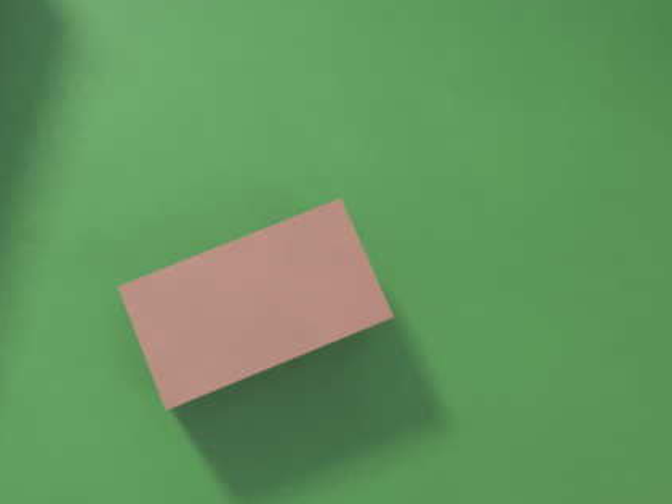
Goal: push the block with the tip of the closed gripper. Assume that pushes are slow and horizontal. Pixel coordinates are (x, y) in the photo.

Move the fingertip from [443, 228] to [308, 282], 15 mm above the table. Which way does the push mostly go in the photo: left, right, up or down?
left

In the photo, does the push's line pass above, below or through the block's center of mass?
Through it

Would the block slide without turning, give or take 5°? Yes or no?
Yes
